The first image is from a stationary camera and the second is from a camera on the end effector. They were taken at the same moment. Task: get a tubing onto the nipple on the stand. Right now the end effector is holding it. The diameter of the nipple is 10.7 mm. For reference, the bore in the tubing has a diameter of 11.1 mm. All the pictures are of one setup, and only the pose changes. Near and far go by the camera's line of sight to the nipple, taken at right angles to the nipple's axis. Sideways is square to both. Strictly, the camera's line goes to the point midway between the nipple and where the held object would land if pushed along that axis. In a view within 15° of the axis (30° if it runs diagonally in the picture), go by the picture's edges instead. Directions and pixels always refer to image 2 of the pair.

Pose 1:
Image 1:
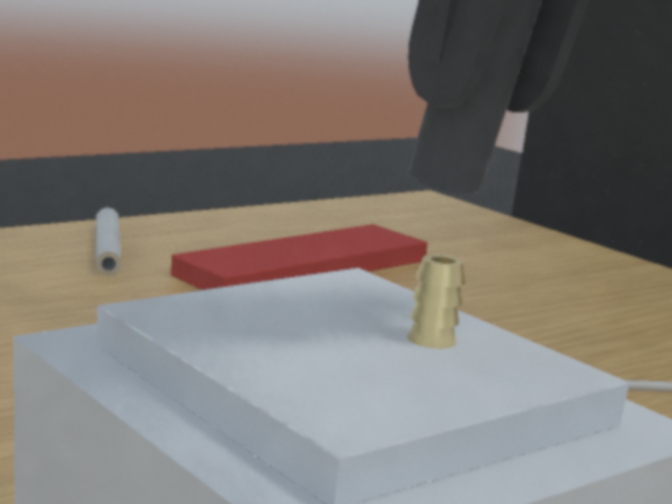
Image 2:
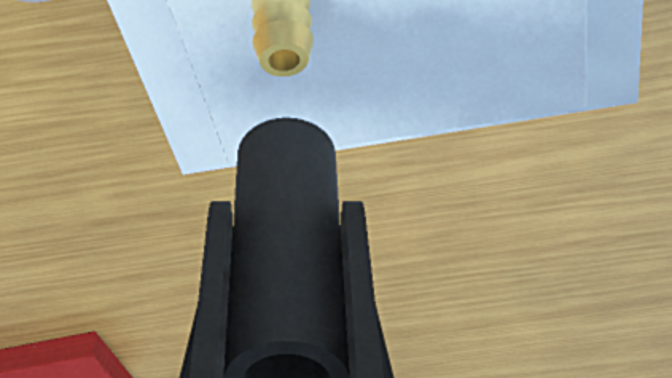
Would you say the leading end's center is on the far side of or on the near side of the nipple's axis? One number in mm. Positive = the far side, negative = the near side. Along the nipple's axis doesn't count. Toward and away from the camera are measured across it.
4

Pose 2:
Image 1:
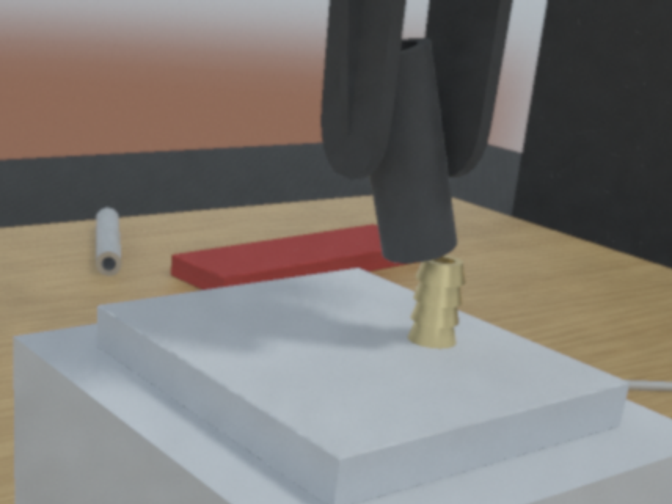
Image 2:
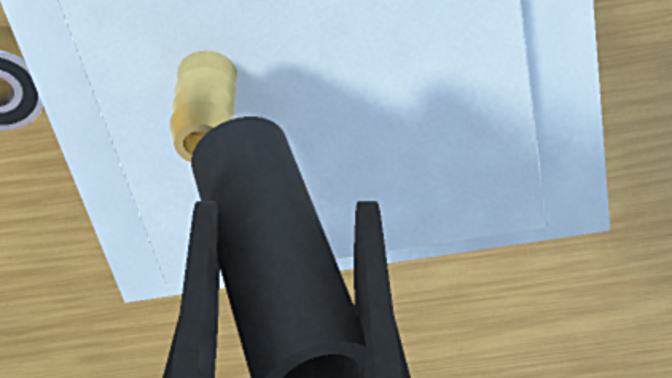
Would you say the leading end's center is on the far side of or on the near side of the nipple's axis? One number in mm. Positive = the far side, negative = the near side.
-1

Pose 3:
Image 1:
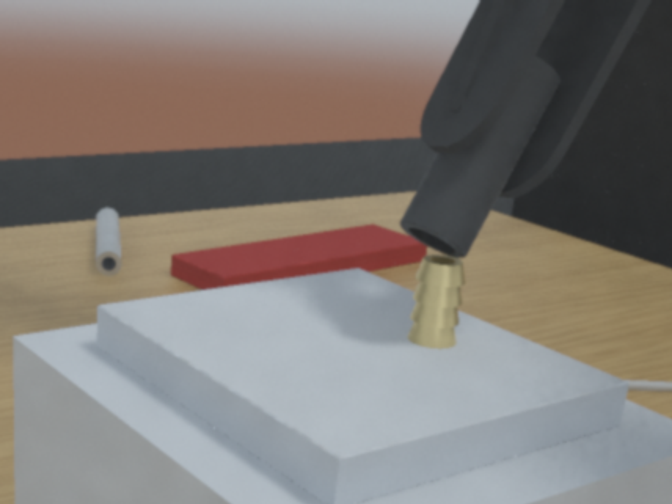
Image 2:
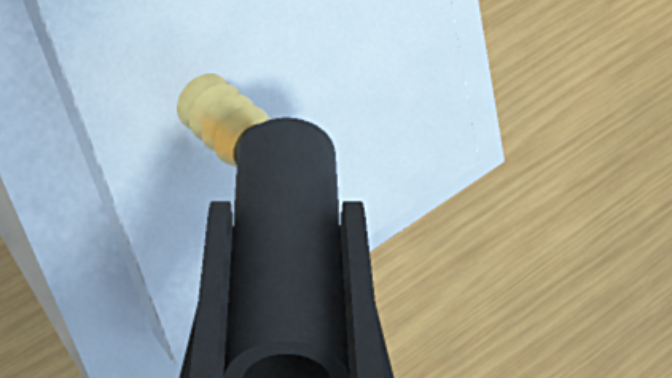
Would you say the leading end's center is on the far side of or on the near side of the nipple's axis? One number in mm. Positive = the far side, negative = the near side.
2

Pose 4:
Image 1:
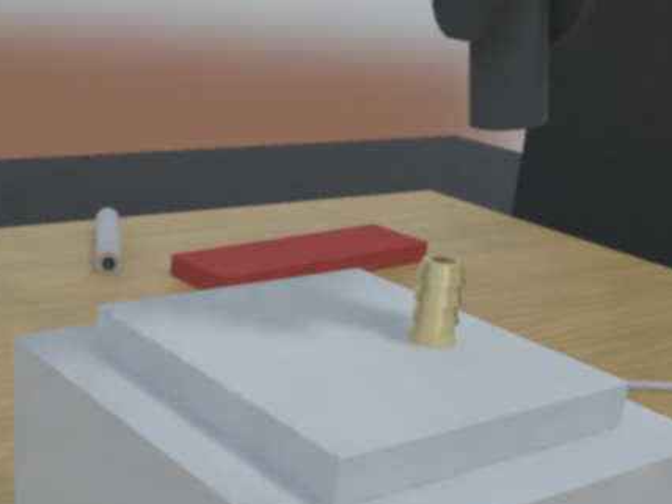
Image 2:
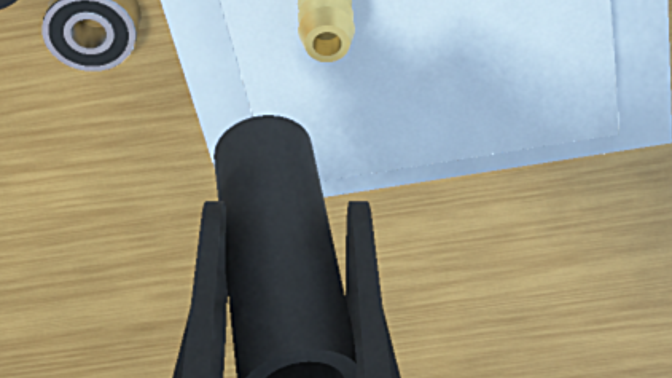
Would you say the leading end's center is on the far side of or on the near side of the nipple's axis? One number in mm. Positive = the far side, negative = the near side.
0

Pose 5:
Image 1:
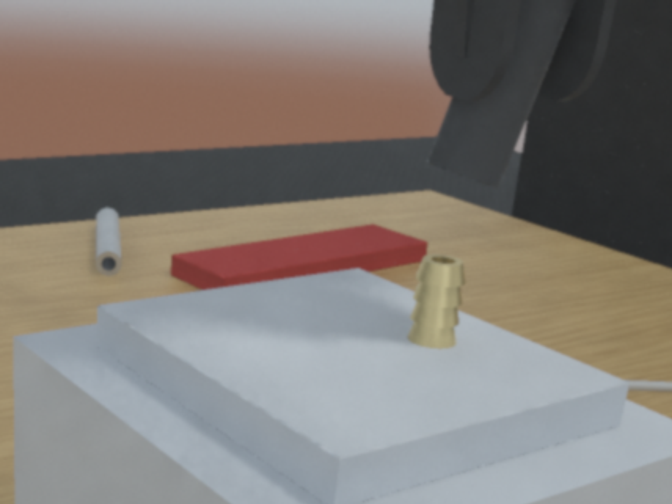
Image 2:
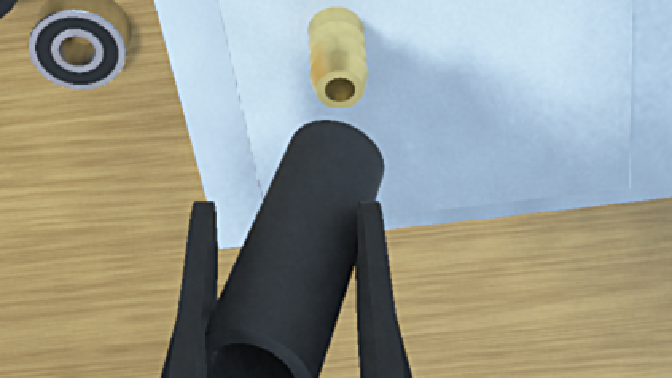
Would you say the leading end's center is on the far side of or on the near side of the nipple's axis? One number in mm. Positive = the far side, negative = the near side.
-1

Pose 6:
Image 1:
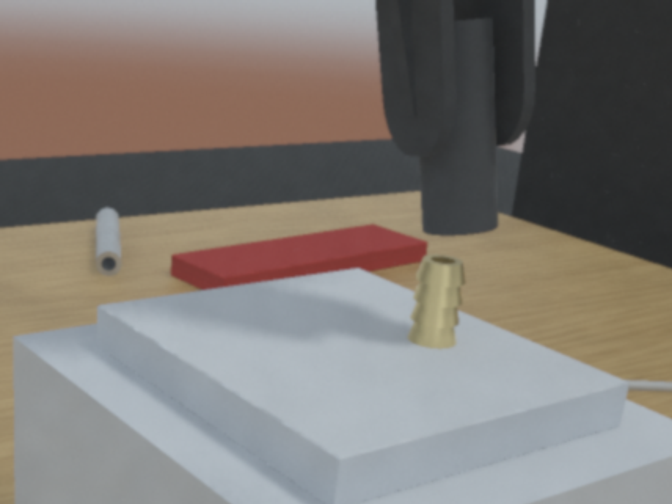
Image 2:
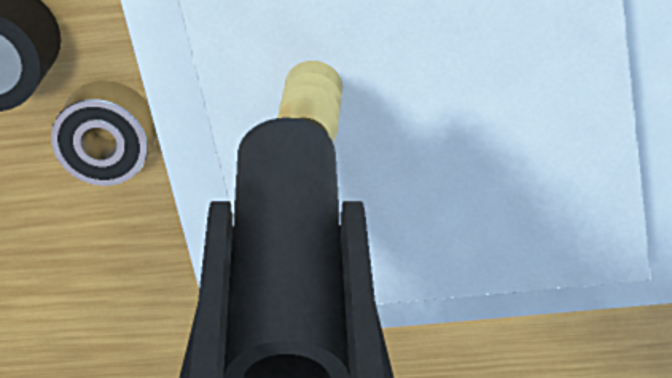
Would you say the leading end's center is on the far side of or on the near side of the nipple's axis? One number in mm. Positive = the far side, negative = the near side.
-1
